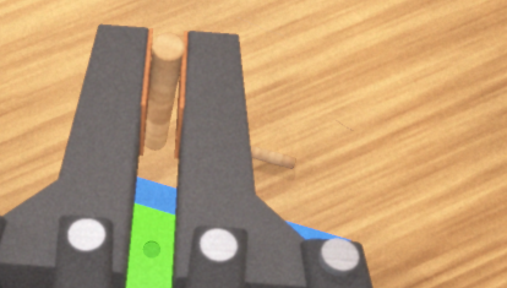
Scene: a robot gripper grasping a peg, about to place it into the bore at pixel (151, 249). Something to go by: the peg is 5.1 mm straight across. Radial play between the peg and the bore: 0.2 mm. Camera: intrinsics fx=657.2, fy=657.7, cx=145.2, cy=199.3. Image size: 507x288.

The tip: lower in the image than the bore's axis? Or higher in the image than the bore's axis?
Higher
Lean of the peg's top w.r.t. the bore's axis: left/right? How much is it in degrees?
Right, 2.0°
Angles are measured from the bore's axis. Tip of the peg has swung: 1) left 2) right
1
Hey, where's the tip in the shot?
x=154, y=140
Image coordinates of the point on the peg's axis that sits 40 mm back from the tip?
x=168, y=48
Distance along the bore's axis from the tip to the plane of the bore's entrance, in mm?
Unclear from nearly end-on: roughly 62 to 83 mm. A look from the side would help.
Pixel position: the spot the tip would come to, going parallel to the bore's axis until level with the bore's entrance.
x=150, y=210
